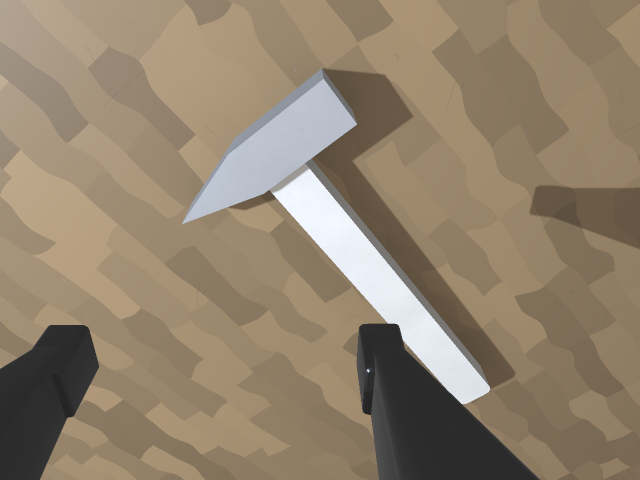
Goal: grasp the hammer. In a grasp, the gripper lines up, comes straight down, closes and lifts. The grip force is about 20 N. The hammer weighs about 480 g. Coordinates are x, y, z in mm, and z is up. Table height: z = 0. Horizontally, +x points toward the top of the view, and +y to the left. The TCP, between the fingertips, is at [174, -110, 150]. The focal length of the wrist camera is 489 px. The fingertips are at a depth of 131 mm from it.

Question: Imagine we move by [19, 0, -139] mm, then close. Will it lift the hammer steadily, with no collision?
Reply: No

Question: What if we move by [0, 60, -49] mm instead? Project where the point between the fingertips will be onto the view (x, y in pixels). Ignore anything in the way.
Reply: [75, 256]

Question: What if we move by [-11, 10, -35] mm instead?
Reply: [215, 303]
